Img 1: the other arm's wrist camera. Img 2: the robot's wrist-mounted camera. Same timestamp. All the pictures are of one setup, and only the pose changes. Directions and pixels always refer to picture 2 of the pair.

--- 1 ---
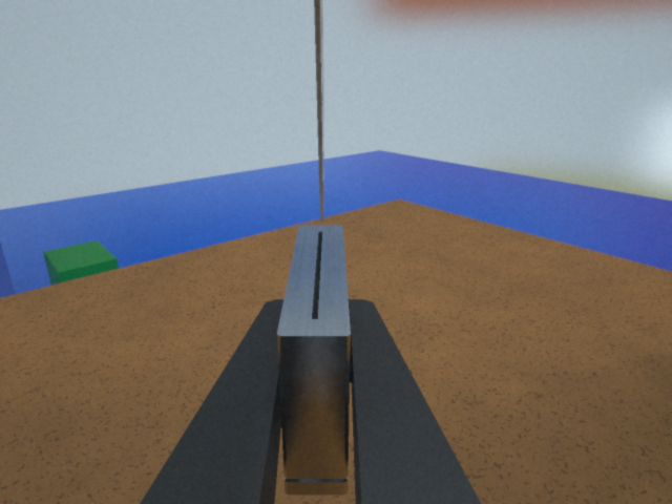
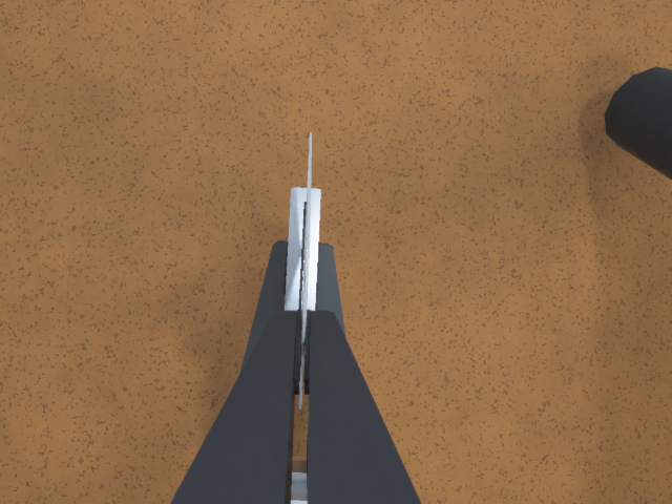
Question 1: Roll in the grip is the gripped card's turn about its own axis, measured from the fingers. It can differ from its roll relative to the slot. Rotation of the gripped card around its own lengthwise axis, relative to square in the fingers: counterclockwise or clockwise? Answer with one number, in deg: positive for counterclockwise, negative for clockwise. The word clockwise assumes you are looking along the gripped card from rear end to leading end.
-3
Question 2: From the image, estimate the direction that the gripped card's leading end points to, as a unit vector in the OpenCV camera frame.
[-0.03, -0.53, 0.85]

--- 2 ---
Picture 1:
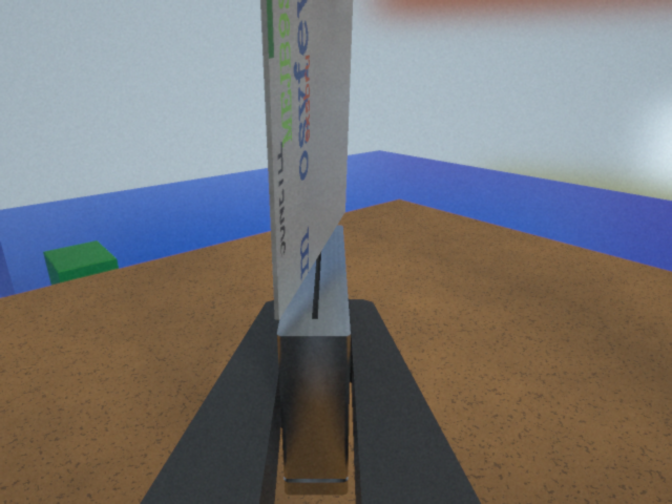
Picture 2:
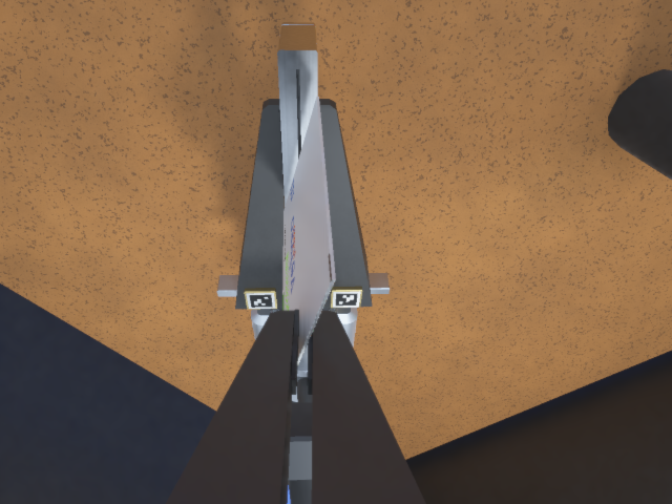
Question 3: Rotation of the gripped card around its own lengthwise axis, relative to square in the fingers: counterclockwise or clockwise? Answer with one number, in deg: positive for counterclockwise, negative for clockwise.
-15
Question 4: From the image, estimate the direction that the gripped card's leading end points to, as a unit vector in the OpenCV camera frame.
[-0.06, -0.71, 0.70]

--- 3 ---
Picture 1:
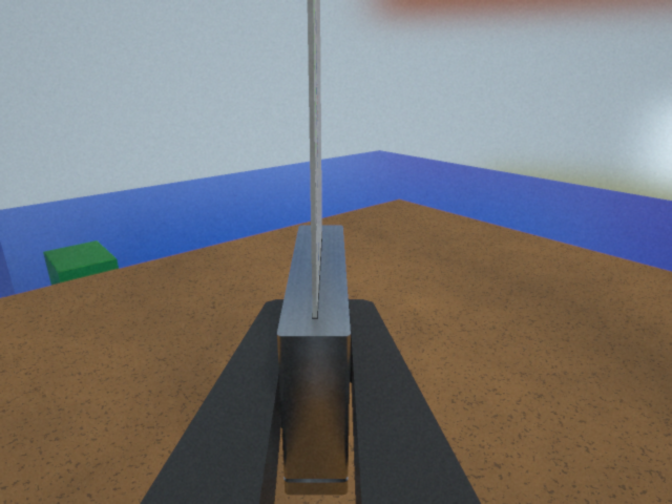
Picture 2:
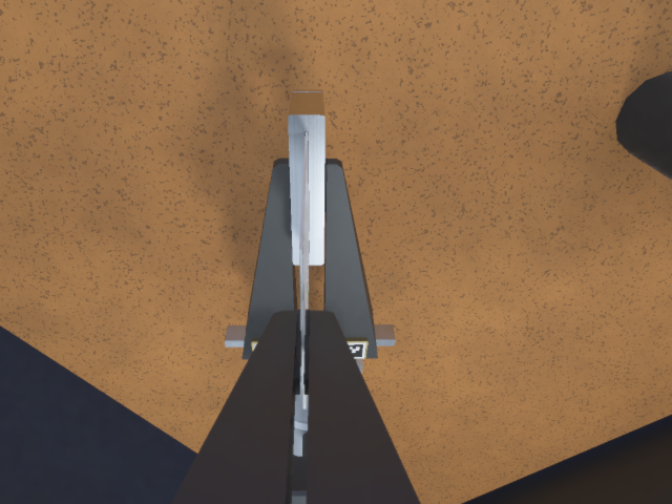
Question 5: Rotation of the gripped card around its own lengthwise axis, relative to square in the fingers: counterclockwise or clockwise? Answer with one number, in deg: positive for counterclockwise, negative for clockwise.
0
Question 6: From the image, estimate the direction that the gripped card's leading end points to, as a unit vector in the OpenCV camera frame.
[-0.03, -0.53, 0.85]
